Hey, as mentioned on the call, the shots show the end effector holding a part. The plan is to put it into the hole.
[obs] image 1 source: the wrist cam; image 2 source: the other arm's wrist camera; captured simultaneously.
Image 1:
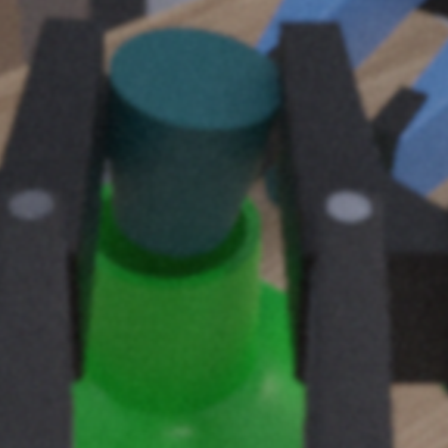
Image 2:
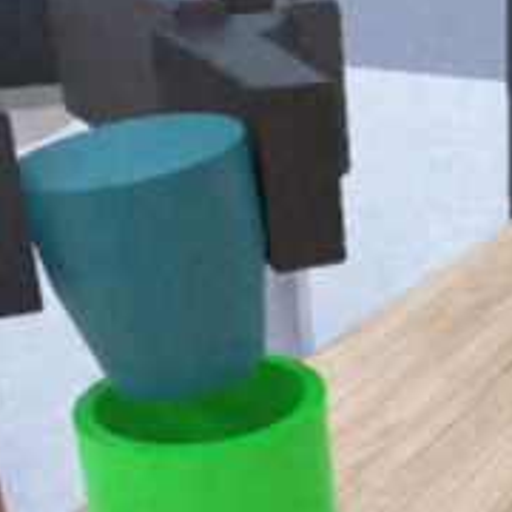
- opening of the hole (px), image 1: (169, 224)
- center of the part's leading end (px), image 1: (172, 214)
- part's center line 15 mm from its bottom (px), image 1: (186, 131)
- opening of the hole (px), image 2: (201, 397)
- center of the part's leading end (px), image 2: (189, 361)
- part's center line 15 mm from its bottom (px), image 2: (152, 235)
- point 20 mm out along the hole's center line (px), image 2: (179, 224)
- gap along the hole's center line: 3.7 mm
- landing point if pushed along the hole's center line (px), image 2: (192, 391)
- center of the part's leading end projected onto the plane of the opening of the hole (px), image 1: (172, 233)
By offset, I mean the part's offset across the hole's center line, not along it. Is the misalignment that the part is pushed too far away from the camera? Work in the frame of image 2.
Yes
